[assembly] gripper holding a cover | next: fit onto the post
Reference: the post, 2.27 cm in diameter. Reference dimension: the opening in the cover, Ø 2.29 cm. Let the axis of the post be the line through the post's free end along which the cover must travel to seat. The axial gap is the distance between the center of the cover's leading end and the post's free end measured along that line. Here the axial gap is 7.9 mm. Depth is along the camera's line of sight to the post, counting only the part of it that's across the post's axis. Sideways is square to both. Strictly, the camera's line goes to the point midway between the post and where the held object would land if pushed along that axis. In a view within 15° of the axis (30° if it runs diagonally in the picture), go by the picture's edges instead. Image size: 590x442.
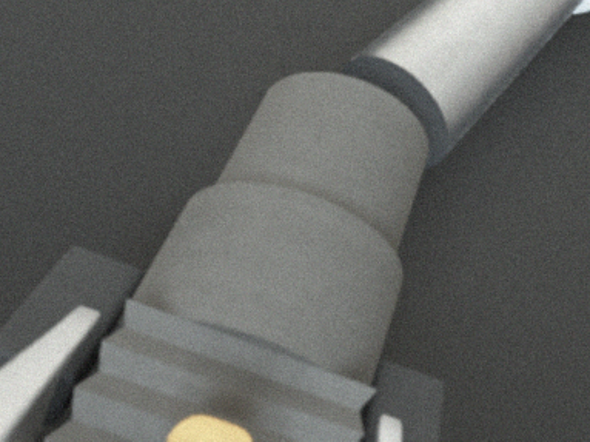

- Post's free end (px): (392, 114)
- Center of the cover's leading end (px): (346, 130)
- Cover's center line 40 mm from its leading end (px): (232, 391)
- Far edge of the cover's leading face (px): (311, 165)
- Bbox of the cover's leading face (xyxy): [264, 70, 428, 182]
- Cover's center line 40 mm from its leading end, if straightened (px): (129, 327)
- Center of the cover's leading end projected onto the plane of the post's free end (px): (376, 102)
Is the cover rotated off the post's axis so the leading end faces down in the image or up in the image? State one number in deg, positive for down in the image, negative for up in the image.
-20.5
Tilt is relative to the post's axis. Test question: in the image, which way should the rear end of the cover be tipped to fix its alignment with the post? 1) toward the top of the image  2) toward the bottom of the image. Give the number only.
1
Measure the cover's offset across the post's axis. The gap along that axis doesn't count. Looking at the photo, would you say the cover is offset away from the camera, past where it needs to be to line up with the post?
Yes
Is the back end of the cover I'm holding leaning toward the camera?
Yes.
